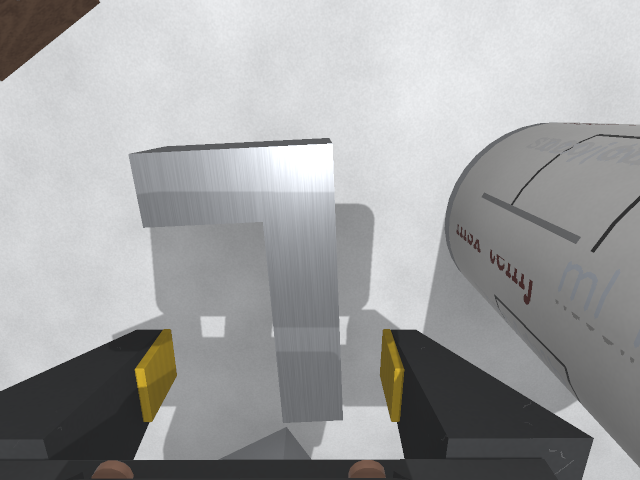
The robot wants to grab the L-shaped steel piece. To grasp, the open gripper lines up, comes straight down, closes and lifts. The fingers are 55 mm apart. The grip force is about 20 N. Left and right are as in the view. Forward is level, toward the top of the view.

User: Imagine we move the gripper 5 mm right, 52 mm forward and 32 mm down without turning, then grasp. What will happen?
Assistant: A finger hits the L-shaped steel piece on the way in.

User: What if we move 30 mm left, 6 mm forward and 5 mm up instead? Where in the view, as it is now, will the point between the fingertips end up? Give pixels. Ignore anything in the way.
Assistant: (153, 345)

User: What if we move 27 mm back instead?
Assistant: (281, 431)

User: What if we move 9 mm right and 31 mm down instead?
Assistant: (311, 299)

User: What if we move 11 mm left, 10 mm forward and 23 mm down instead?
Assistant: (250, 282)

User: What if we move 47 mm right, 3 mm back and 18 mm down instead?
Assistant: (434, 327)

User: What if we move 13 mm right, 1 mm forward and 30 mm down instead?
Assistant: (325, 297)
